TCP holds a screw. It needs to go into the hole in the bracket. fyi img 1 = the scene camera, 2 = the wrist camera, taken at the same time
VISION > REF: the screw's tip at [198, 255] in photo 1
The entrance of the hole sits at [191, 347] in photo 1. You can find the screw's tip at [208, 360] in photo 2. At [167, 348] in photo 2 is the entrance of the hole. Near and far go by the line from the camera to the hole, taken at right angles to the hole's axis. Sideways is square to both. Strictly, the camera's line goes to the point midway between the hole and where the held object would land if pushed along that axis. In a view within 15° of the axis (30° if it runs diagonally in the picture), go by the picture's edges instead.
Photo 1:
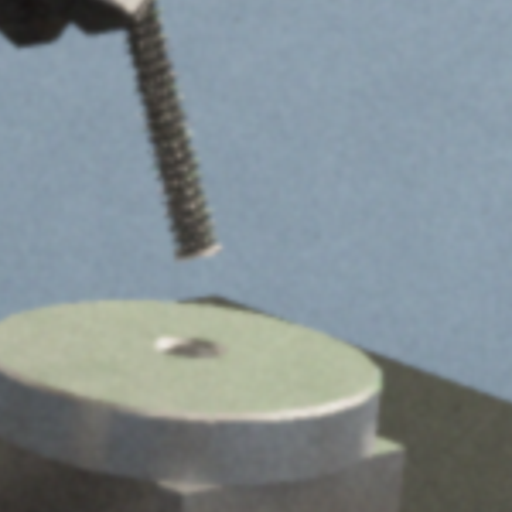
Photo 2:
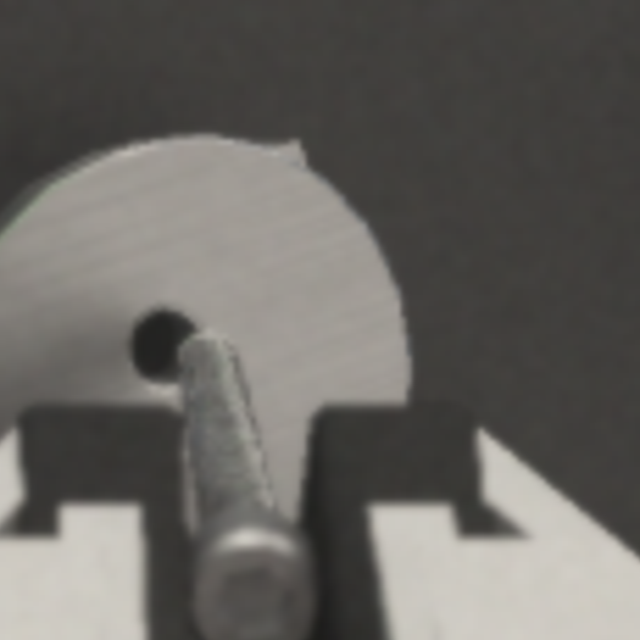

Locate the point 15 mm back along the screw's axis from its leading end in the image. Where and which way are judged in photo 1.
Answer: [151, 65]

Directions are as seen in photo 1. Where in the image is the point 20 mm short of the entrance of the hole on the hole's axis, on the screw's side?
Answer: [210, 95]

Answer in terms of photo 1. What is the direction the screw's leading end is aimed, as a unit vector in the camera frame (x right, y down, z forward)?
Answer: [0.23, 0.95, 0.19]

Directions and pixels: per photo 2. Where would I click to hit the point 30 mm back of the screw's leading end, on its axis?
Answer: [248, 575]

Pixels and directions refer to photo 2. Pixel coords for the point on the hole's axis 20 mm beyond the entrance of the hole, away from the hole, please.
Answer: [281, 384]

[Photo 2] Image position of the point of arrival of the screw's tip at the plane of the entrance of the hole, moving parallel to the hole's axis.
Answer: [170, 348]

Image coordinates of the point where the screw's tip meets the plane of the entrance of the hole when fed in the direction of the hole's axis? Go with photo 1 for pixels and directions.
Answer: [191, 348]

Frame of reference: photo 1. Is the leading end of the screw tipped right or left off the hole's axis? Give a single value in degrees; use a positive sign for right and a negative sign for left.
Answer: 18

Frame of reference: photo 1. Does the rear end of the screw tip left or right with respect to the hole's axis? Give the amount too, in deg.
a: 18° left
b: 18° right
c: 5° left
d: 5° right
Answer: a

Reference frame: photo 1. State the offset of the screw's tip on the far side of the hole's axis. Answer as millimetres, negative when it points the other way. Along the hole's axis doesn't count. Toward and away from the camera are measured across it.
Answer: -0.1

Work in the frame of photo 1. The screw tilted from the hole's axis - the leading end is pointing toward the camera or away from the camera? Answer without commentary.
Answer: toward
